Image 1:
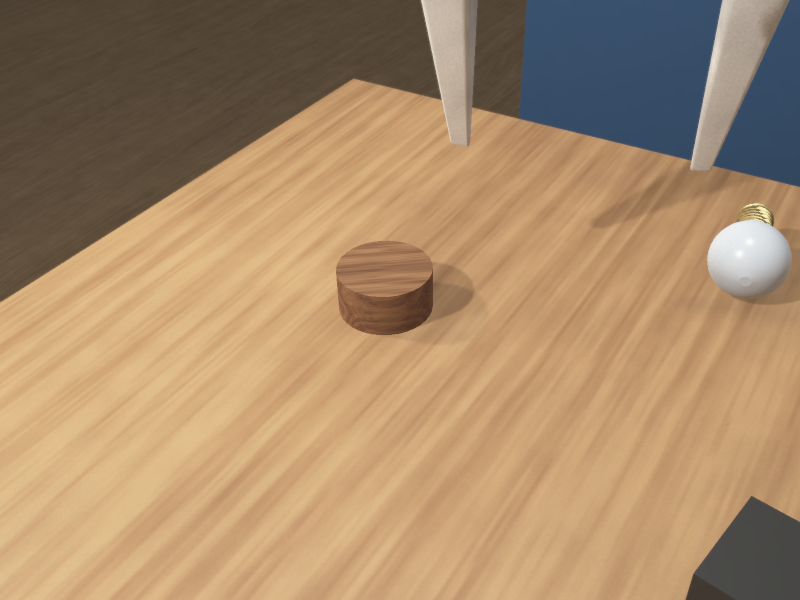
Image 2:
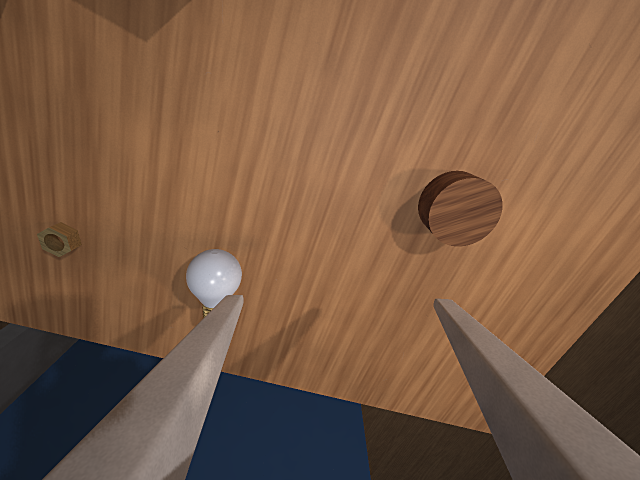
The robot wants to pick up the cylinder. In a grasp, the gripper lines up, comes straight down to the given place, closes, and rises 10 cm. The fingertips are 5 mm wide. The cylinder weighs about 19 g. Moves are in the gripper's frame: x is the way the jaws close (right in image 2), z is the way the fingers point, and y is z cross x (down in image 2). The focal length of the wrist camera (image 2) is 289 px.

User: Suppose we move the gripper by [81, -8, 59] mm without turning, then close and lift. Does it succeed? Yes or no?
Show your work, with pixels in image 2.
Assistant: Open fingertips: [389, 236] and [528, 239]
Their height above the table: 13 mm
Way in: clear.
The fingers overlap it by 8 mm from their tips.
They only catch its edge, so the first finger pushes it aside.
Answer: No

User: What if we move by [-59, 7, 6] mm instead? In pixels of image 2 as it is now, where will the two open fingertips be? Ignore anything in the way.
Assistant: [130, 301] and [310, 304]

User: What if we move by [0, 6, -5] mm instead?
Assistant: [241, 315] and [435, 319]

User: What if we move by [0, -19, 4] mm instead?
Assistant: [241, 259] and [438, 262]

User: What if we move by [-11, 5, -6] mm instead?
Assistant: [218, 314] and [413, 318]
